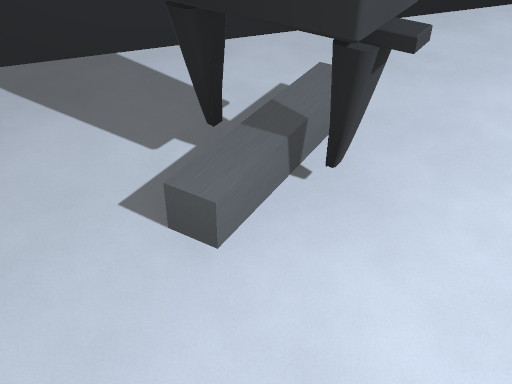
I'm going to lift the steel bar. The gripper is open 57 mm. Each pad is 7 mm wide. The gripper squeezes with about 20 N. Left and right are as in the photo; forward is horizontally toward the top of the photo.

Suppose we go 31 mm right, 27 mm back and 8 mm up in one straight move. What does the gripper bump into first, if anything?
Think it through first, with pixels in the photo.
Path of the gripper's tip: (270, 142) to (353, 161)
Height above the table: 11 mm to 19 mm
After 19 mm, a finger hits the steel bar at (252, 114).
Answer: The steel bar
